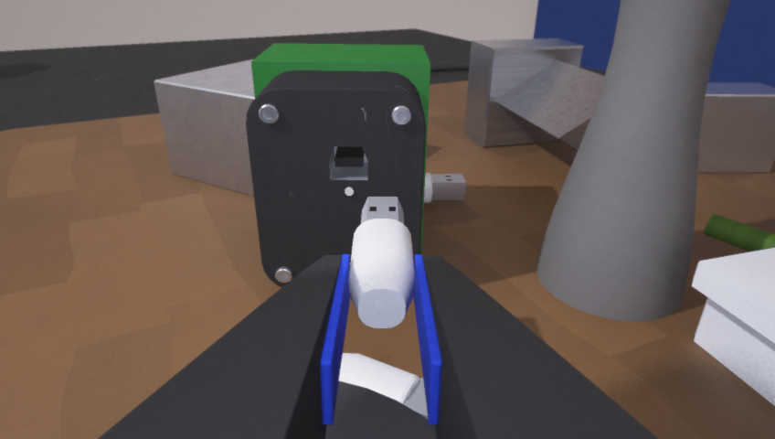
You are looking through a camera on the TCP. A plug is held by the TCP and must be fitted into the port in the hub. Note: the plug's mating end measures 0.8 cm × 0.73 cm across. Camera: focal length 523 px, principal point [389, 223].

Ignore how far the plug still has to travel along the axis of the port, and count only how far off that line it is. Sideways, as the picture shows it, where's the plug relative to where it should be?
Too far right
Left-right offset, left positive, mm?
-8.0 mm
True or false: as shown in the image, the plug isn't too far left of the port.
True
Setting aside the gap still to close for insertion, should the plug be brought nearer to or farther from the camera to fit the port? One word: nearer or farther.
nearer
